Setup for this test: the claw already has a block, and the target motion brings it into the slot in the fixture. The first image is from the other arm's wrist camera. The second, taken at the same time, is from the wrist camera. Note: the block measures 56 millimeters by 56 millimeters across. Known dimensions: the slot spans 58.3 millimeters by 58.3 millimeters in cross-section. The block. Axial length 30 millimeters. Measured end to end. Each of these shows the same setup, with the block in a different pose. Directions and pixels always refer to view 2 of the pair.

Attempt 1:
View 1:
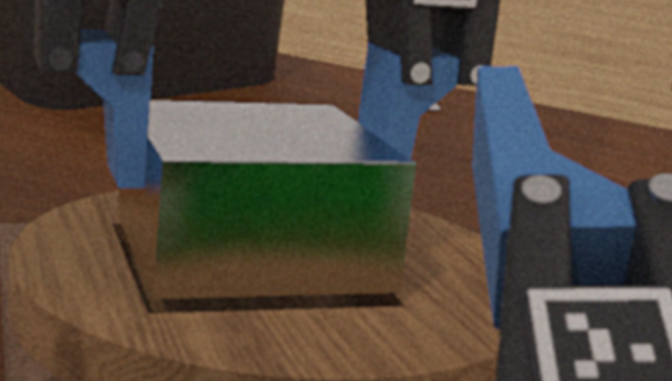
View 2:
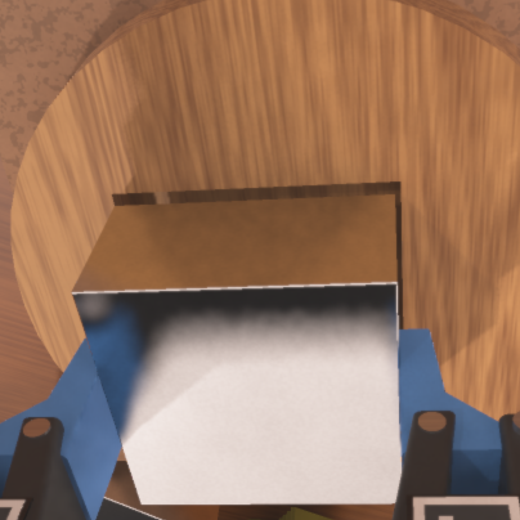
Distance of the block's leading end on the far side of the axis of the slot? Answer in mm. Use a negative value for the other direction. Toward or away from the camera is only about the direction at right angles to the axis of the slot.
0.0
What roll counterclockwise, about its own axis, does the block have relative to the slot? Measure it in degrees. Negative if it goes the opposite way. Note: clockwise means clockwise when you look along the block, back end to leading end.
0
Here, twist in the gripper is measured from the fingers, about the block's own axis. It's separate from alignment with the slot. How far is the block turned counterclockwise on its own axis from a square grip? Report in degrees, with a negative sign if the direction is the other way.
0
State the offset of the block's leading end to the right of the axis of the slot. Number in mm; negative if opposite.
0.0
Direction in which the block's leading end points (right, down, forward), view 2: [0.06, -0.64, 0.77]

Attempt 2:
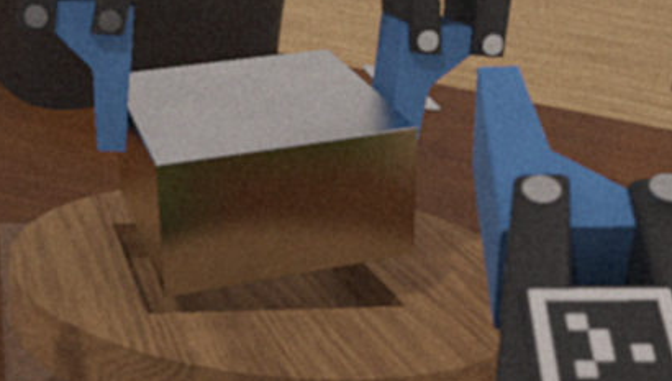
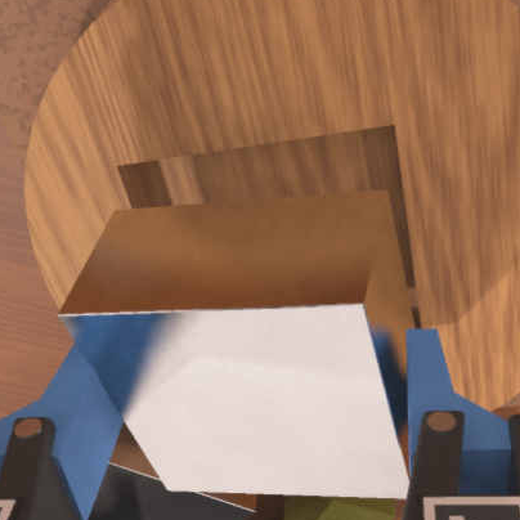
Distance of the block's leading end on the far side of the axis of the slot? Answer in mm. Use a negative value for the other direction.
2.1
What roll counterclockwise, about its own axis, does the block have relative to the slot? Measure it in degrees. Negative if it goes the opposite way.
2
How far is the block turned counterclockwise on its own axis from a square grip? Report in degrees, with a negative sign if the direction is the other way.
8
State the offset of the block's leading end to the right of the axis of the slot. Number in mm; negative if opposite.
1.3
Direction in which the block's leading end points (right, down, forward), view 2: [0.18, -0.74, 0.65]

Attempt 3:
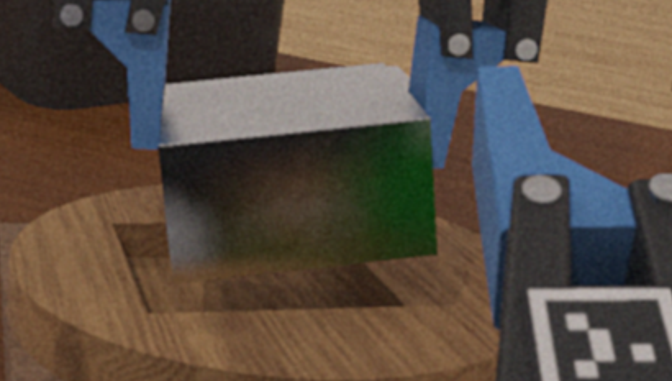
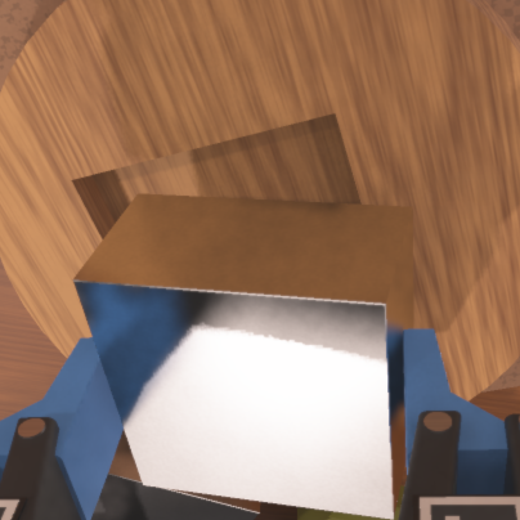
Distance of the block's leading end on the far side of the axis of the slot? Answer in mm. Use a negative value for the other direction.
2.2
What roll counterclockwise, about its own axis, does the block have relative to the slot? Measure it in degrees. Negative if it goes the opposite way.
-12
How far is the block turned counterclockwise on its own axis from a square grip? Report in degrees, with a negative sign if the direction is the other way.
0
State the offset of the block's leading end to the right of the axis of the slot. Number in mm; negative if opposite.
10.7
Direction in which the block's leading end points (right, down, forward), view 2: [0.23, -0.65, 0.72]

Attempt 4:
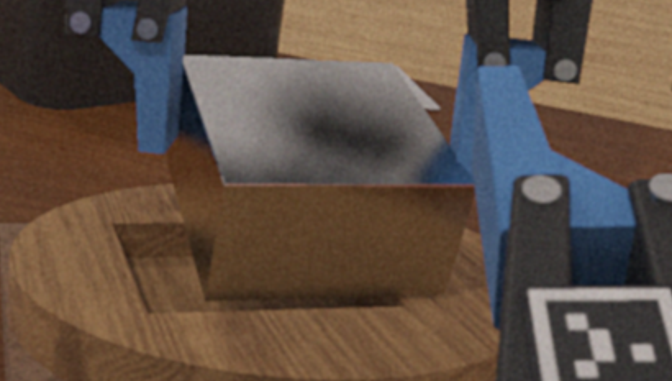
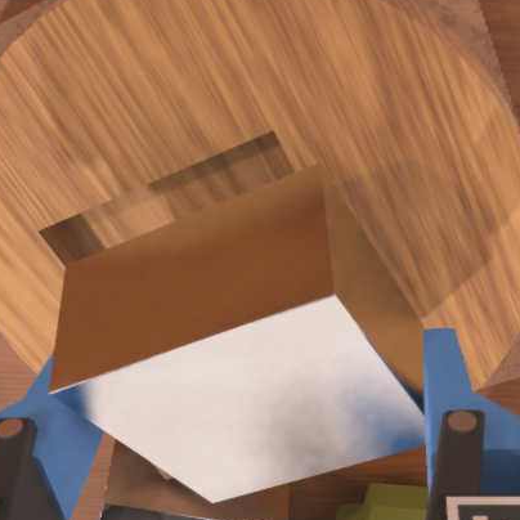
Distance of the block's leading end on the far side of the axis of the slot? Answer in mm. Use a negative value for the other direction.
-7.6
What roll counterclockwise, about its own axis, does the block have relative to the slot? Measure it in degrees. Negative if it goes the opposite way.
0
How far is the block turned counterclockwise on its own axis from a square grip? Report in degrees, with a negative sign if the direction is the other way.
20
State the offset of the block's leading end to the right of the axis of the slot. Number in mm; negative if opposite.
8.7
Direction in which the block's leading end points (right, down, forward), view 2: [-0.07, -0.82, 0.57]

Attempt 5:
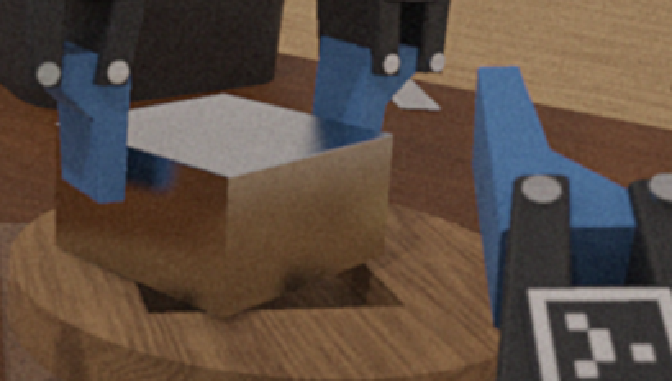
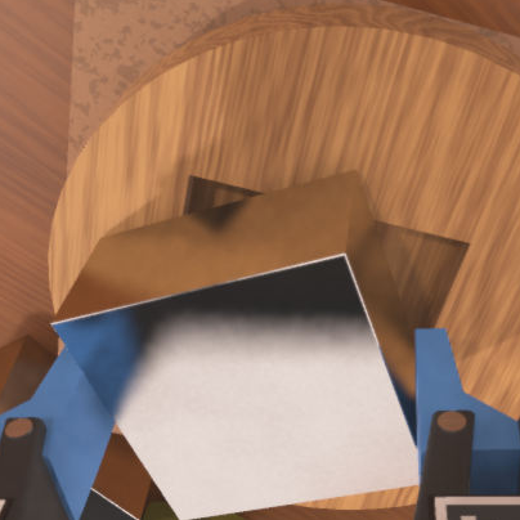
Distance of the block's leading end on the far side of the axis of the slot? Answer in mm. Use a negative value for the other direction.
-2.3
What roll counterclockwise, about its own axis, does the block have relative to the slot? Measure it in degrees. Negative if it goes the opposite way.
33
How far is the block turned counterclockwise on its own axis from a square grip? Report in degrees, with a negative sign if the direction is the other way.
14
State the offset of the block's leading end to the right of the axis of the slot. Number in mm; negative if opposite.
-6.3
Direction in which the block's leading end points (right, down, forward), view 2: [0.10, -0.63, 0.77]

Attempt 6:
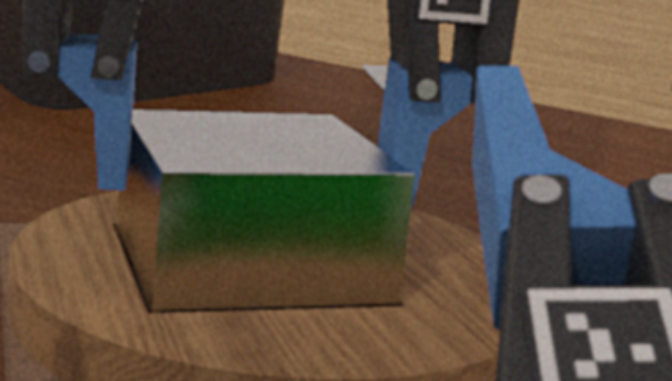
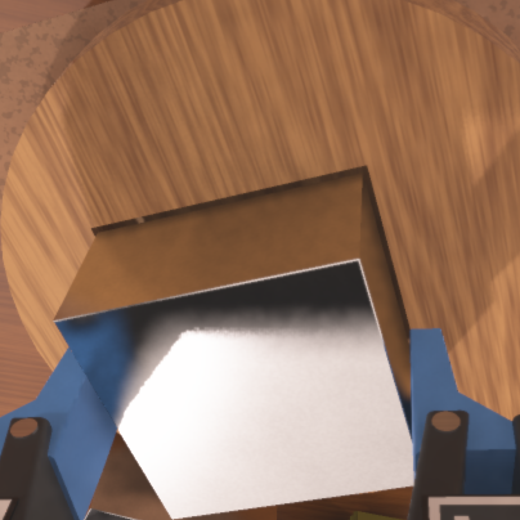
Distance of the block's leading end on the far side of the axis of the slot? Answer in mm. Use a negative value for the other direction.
0.0
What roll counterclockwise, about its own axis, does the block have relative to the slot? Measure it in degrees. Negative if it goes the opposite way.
0
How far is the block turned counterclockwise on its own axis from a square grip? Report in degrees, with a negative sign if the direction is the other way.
11
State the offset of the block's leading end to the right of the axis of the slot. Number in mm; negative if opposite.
0.0
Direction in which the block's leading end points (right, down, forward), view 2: [0.06, -0.64, 0.77]
